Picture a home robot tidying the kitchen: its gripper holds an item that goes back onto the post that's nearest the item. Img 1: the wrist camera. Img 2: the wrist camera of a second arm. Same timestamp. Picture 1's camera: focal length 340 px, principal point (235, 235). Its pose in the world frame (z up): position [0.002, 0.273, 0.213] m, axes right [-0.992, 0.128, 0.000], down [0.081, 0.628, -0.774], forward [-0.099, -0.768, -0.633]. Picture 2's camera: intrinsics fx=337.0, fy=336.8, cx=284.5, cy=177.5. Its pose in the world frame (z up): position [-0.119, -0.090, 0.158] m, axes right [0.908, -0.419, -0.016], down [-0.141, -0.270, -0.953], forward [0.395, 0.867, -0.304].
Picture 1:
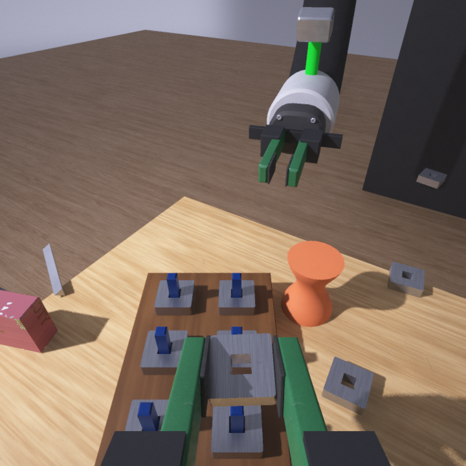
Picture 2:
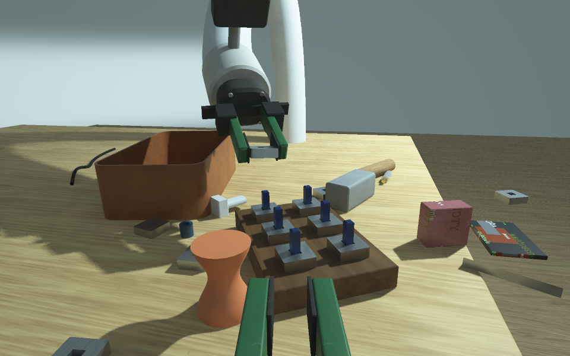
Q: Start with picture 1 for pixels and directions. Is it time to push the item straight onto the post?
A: No. Tilt the item's rear end 4° right and 6° to the far side, pivoting on its lower end. Shift the item 2 mm left and 1 mm to the far side. Then push it straight on.
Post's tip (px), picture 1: (237, 408)
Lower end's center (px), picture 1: (242, 373)
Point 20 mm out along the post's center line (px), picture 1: (237, 387)
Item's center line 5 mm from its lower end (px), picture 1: (241, 368)
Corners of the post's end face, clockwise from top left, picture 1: (232, 403), (242, 403), (242, 413), (232, 413)
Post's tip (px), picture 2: (265, 191)
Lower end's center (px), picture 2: (261, 156)
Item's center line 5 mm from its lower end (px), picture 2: (261, 151)
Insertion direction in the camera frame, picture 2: [0.02, 0.95, 0.30]
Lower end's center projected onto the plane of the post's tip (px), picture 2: (262, 190)
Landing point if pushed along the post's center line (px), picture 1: (241, 410)
